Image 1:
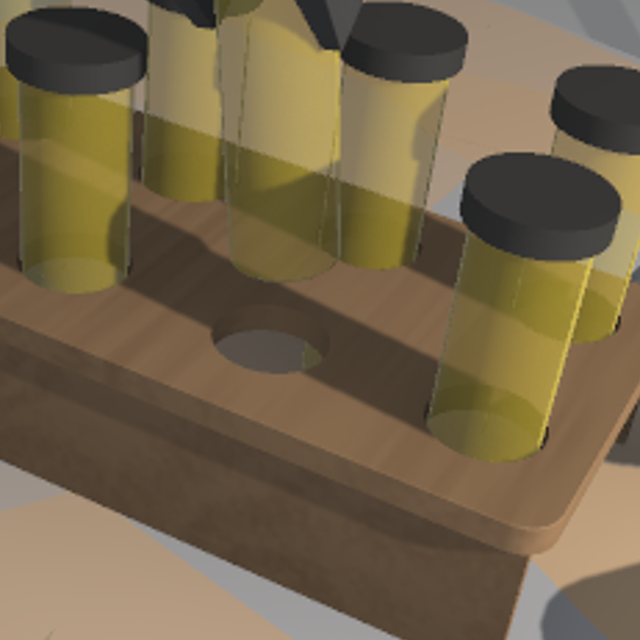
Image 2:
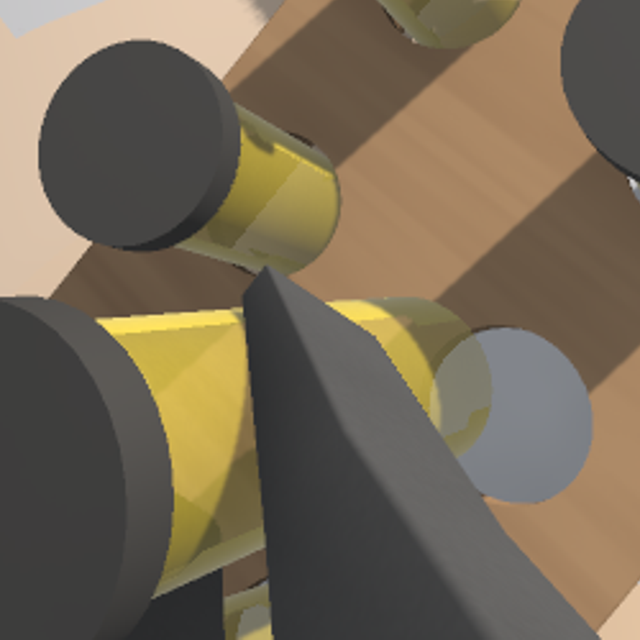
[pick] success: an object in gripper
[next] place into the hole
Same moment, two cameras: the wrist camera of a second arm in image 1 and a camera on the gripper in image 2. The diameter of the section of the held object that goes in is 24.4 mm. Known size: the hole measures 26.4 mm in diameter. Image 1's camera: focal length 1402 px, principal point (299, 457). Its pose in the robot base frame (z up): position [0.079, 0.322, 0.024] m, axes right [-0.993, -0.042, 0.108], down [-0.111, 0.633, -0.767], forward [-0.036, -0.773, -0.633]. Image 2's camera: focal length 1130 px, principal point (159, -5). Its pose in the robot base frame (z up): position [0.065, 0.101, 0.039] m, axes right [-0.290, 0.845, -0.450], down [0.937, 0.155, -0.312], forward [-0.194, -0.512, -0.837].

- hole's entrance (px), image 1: (270, 338)
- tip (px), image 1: (285, 258)
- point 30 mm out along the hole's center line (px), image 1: (284, 218)
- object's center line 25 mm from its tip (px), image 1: (281, 151)
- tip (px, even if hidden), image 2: (413, 379)
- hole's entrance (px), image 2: (502, 413)
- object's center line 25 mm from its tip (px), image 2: (346, 396)
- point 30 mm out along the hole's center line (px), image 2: (458, 412)
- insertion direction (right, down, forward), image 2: [0.45, 0.31, 0.84]
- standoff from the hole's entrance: 14.0 mm
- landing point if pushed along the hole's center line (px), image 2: (435, 382)
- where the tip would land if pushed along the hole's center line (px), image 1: (278, 311)
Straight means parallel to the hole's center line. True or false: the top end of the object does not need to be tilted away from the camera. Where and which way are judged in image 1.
True
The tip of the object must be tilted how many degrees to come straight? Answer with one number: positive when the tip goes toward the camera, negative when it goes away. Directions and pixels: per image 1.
-3°
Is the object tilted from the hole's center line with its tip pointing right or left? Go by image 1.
right
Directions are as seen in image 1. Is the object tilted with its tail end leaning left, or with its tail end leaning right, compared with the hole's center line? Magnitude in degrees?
8° left
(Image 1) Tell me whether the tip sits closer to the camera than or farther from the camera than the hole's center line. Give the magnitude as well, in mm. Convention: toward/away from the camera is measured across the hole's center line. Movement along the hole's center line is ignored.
11.0 mm farther
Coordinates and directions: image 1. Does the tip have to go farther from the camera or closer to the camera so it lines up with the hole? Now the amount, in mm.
11.0 mm closer
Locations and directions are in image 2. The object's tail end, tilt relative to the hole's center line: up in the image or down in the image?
down
